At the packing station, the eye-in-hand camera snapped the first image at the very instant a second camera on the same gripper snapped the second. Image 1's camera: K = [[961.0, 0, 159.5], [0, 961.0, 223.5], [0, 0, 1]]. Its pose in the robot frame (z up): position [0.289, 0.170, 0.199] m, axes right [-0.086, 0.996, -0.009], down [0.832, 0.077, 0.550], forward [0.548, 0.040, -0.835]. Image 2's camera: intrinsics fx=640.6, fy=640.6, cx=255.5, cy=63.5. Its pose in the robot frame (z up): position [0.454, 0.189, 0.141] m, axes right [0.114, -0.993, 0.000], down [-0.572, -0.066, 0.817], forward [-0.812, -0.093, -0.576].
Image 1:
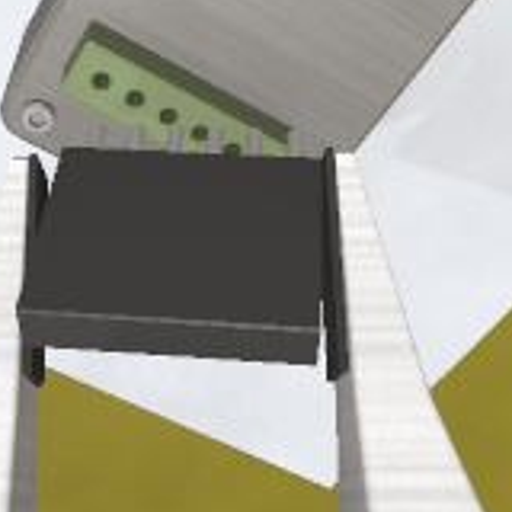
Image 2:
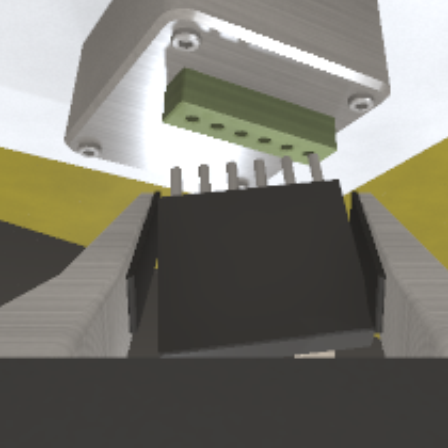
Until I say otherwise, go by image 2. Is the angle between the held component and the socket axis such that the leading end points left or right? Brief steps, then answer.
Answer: Leading end at (245, 163)
30 mm back along its center line: (265, 321)
If it were straight, that would be at (243, 335)
The difference has a component of 21.4 px right
At about 6.47 px/mm, that's 21.4 / 6.47 = 3.3 mm
Its tail end leans asin(3.3 / 30) = 6° that way, so its leading end points left
So: Left

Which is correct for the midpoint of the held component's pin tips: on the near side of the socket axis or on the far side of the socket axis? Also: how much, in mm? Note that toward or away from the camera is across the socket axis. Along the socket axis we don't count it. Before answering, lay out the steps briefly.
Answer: Image 2: leading end at (245, 163), socket at (252, 138)
Image 1: leading end at (196, 131), socket at (184, 126)
Let g be the gap along the axis, d the offset away from image 2's camera, and s the offset to the right in image 2
s ≈ -1.4 mm
In image 2 it looks 4.6 mm out along the axis: 0.88 g + 0.48 d = 4.6
In image 1 it looks 0.7 mm out along the axis: 0.46 g - 0.89 d - 0.02 s = 0.7
Solving: g = 4.4 mm, d = 1.5 mm
So: 1.5 mm to the far side

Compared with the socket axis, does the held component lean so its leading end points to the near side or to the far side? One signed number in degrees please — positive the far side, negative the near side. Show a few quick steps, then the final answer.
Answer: If it were straight, the held component would be seen about 64° from end-on
It's seen about 53° from end-on
Its tail end leans 64 - 53 = 11° to the near side, so its leading end points to the far side
So: 11

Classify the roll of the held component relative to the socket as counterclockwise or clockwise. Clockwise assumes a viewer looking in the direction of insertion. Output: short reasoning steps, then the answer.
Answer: Across its leading end, its midline runs from (172, 170) to (316, 156)
Matched to the socket, that would run from (179, 144) to (304, 179)
So it's rolled about 32° counterclockwise
So: Counterclockwise
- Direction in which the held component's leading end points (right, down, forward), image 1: [0.12, -0.70, 0.71]
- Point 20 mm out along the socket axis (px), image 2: (252, 243)
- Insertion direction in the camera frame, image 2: [0.00, -0.82, 0.58]
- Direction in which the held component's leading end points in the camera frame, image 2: [-0.11, -0.69, 0.72]
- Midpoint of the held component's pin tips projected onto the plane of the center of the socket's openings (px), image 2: (245, 142)
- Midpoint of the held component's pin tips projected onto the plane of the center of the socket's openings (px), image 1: (195, 115)

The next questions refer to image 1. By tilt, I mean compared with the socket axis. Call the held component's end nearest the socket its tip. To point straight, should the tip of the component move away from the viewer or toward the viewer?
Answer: away

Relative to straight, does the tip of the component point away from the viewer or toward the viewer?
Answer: toward
